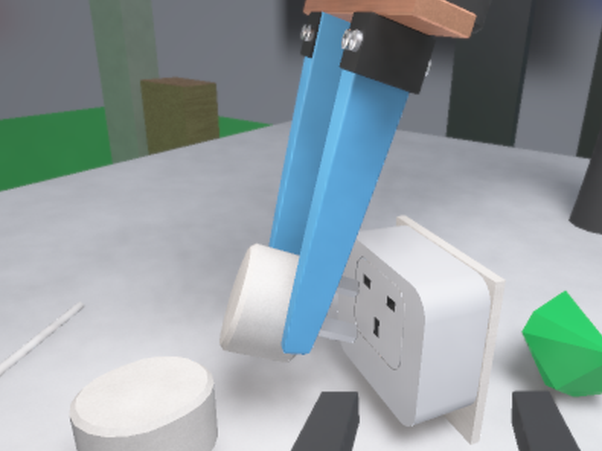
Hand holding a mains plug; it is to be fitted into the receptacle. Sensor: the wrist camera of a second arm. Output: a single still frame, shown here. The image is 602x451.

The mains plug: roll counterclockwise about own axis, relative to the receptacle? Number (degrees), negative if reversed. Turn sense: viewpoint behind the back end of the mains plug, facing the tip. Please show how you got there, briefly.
Across its tip, its midline runs from [346, 352] to [349, 295]
Matched to the receptacle, that would run from [353, 339] to [343, 308]
So it's rolled about 30° clockwise
Final answer: -30
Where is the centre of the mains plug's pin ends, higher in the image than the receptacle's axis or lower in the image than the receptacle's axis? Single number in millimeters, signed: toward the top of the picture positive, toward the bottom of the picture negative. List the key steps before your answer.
Tip at [348, 322], receptacle at [377, 312]
Gap along the axis ≈ 13.5 mm
Pushed straight in, it lands at [377, 316]
Its miss has a component of 4.4 px toward the bottom of the picture
Scale that way ≈ 2.33 px/mm
Offset = 4.4 / 2.33 = 1.9 mm
Final answer: -1.9
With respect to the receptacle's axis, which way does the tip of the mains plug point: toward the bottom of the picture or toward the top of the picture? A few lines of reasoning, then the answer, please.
Tip at [348, 322]
30 mm back along its center line: [276, 305]
If it were straight, that would be at [276, 338]
The difference has a component of 32.3 px toward the top of the picture
At about 2.56 px/mm, that's 32.3 / 2.56 = 12.6 mm
Its back end leans asin(12.6 / 30) = 25° that way, so its tip points toward the bottom of the picture
Final answer: down
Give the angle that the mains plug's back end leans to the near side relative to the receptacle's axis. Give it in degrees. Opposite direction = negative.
-3
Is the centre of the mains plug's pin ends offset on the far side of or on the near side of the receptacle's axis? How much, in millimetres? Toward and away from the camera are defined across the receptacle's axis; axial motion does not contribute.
far side, 1.3 mm
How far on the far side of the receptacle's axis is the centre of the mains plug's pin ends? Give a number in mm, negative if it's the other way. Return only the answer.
1.3
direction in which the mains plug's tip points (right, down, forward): [0.87, 0.27, 0.40]
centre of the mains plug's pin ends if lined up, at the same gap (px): [348, 318]
